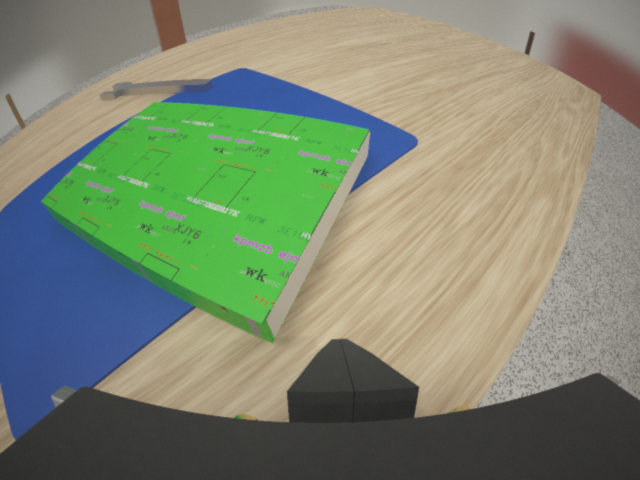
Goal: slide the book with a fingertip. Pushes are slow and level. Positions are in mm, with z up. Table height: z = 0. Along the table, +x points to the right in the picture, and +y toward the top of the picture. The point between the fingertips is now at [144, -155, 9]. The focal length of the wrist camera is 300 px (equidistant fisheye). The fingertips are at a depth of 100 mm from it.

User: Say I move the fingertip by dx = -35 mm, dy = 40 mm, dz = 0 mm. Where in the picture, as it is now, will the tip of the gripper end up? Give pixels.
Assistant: [252, 258]

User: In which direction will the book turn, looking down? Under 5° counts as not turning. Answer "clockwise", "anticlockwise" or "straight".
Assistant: straight
